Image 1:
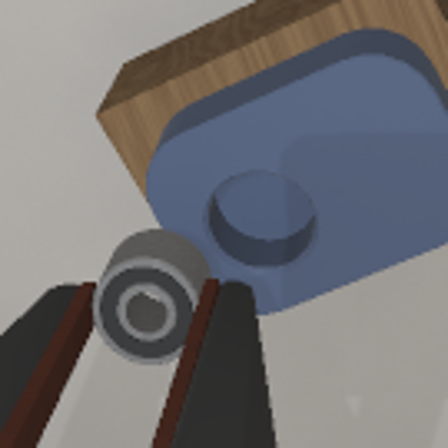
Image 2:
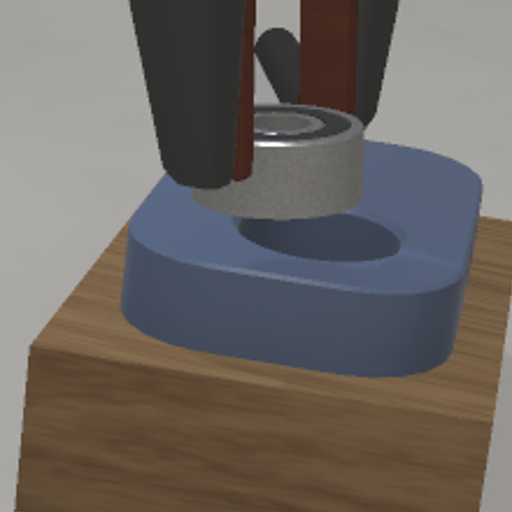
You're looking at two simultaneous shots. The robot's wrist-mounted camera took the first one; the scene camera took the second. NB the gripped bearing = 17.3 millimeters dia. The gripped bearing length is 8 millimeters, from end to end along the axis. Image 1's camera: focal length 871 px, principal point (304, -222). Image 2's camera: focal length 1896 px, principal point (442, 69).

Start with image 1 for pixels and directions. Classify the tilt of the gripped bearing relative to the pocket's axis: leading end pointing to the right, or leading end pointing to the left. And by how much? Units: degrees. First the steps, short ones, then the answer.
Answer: Leading end at (159, 280)
10 mm back along its center line: (142, 323)
If it were straight, that would be at (143, 330)
The difference has a component of 3.0 px to the left
At about 6.67 px/mm, that's 3.0 / 6.67 = 0.4 mm
Its back end leans asin(0.4 / 10) = 2° that way, so its leading end points to the right
Answer: 2 deg right

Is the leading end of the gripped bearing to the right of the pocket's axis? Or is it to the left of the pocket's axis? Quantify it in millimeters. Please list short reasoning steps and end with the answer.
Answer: Leading end at (159, 280), pocket at (260, 223)
Gap along the axis ≈ 8.5 mm
Pushed straight in, it lands at (171, 243)
Its miss has a component of 82.0 px to the left
Scale that way ≈ 5.9 px/mm
Offset = 82.0 / 5.9 = 13.9 mm
Answer: 13.9 mm left

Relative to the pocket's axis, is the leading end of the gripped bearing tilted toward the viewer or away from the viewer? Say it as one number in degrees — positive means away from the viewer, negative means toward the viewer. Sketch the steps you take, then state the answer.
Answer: If it were straight, the gripped bearing would be seen about 42° from end-on
It's seen about 37° from end-on
Its back end leans 42 - 37 = 5° toward the viewer, so its leading end points away from the viewer
Answer: 5

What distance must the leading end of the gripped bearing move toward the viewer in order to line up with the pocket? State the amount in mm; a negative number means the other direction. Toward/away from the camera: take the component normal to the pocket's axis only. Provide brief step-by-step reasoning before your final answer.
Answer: Image 1: leading end at (159, 280), pocket at (260, 223)
Image 2: leading end at (277, 194), pocket at (320, 229)
Let g be the gap along the axis, d the offset away from image 1's camera, and s the offset to the right in image 1
s ≈ -13.9 mm
In image 1 it looks 10.9 mm out along the axis: 0.62 g + 0.78 d + 0.05 s = 10.9
In image 2 it looks 2.9 mm out along the axis: 0.94 g - 0.25 d + 0.22 s = 2.9
Solving: g = 8.5 mm, d = 8.1 mm
Answer: 8.1
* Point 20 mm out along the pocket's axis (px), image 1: (243, 317)
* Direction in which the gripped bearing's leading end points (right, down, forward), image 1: [0.10, -0.08, 0.99]
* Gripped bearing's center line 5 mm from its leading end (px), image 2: (278, 147)
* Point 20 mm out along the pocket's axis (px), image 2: (343, 55)
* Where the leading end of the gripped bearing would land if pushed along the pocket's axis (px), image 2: (267, 272)

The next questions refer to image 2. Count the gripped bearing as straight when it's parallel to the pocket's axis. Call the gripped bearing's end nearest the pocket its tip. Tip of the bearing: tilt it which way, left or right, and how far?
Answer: 6° to the left

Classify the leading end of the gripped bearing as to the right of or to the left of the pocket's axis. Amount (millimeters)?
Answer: 5.0 mm left

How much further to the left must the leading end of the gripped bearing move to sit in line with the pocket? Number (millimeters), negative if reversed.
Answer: -5.0
